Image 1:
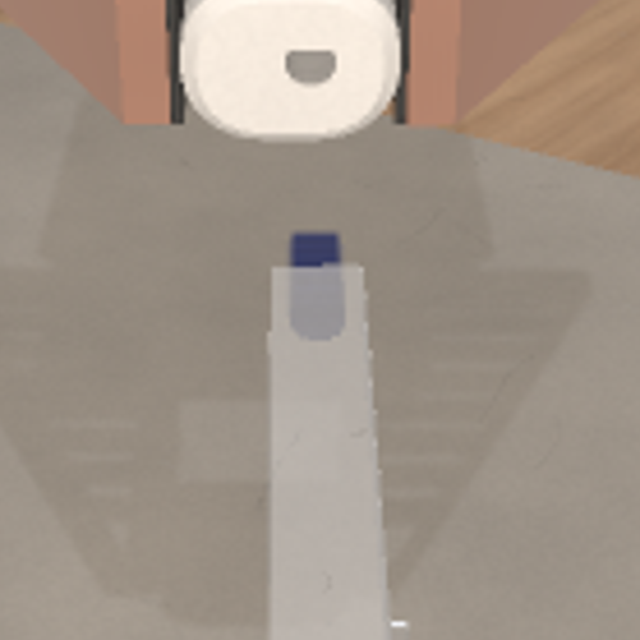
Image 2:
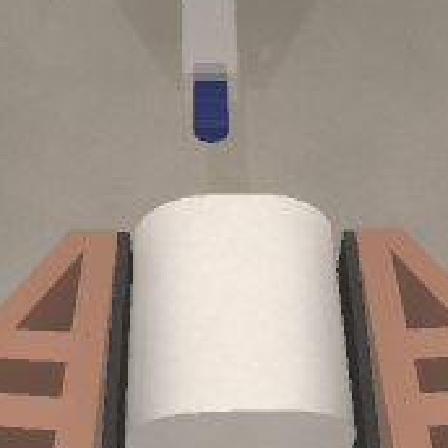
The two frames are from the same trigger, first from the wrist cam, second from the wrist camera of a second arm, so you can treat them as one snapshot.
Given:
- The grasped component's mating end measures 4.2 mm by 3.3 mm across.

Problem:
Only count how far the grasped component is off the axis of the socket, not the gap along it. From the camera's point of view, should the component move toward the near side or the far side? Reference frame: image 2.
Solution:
Toward the near side.
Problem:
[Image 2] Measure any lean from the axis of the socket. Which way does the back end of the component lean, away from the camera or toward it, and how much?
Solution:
Toward the camera, 4 degrees.
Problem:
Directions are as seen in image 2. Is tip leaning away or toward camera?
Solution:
away
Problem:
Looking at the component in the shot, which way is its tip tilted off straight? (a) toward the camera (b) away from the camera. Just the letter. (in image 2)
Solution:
b
